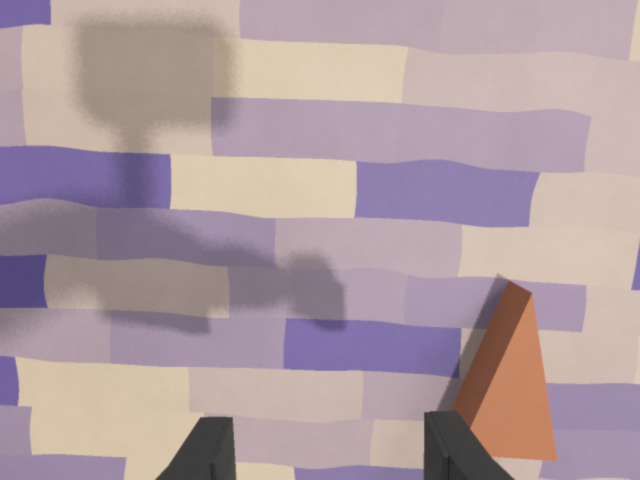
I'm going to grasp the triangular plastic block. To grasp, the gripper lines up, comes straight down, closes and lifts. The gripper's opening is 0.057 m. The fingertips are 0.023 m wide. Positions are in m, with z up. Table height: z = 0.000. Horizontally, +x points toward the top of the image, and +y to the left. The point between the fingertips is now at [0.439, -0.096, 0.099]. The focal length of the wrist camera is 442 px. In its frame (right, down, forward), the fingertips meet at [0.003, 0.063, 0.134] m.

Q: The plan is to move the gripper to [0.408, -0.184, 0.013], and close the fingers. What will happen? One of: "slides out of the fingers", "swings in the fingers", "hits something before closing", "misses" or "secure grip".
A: secure grip

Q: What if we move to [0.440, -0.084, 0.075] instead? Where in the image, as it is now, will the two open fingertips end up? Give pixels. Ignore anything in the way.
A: [214, 409] and [374, 405]

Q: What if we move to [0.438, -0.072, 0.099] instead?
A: [155, 455] and [342, 450]

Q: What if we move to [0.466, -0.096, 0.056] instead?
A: [254, 322] and [401, 318]

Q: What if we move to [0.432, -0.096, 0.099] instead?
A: [236, 474] and [424, 469]

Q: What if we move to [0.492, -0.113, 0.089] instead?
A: [293, 273] and [478, 268]

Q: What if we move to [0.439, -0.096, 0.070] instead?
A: [249, 403] and [404, 399]

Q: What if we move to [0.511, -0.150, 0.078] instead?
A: [406, 209] and [581, 204]
